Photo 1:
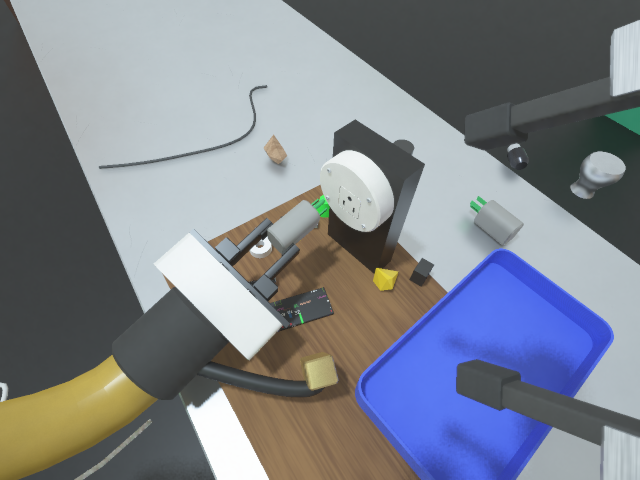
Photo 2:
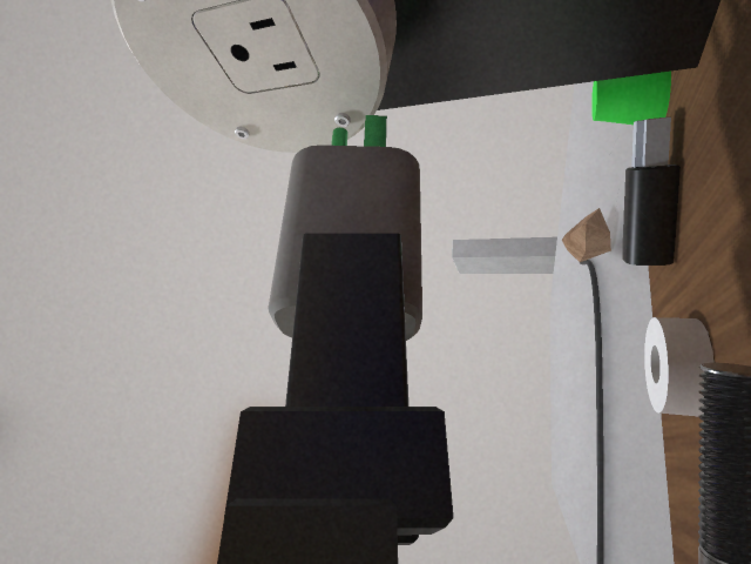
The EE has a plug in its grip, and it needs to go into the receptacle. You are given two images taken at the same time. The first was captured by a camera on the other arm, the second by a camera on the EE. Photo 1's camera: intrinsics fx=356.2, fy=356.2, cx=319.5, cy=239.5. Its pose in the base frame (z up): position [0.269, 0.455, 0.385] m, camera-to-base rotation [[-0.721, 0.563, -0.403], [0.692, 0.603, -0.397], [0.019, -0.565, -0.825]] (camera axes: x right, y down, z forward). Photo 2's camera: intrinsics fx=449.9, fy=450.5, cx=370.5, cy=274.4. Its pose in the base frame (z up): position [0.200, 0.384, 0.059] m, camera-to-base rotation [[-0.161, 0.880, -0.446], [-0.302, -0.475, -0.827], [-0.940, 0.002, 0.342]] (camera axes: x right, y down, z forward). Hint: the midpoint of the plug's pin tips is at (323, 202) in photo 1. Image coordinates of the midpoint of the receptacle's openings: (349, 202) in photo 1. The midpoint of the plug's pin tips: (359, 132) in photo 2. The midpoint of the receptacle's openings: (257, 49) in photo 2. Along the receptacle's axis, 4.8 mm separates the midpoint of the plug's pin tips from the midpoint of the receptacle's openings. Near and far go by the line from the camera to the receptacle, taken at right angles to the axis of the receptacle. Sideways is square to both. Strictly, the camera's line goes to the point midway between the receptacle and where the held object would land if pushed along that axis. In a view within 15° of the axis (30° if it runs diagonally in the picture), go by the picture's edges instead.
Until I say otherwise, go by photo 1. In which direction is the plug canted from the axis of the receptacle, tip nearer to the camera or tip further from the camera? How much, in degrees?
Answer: 6° nearer
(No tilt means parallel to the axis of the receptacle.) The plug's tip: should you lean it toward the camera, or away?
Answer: away
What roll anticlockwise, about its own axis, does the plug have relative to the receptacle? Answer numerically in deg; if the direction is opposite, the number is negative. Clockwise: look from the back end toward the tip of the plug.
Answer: -17
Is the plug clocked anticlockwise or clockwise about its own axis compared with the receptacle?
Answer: clockwise
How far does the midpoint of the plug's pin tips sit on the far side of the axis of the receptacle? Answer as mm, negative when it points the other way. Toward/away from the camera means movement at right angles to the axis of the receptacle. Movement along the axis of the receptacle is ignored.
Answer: 32
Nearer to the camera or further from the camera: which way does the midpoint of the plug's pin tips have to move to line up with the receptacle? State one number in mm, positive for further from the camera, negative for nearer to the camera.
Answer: -32
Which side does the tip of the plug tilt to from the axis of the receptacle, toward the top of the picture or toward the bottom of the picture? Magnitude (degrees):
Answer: 4° up
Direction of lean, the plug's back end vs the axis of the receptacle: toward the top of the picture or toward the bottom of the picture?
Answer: down
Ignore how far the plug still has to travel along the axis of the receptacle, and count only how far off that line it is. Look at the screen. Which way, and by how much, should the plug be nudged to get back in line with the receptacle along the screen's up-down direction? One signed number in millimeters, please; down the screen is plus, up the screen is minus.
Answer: +15 mm
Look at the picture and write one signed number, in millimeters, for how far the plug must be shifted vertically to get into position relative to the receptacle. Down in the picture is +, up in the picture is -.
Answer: +15 mm
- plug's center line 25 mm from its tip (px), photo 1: (305, 217)
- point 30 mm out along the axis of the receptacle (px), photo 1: (326, 220)
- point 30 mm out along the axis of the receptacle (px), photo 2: (224, 130)
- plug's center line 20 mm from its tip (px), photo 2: (355, 182)
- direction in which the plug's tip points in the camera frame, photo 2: [0.04, -0.87, 0.49]
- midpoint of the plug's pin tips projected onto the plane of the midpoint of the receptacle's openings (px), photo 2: (362, 121)
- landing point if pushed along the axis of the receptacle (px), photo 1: (326, 200)
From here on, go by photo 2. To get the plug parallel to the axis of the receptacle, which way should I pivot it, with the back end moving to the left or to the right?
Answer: left
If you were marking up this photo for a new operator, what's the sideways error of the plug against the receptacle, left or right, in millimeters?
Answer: Right, 34 mm
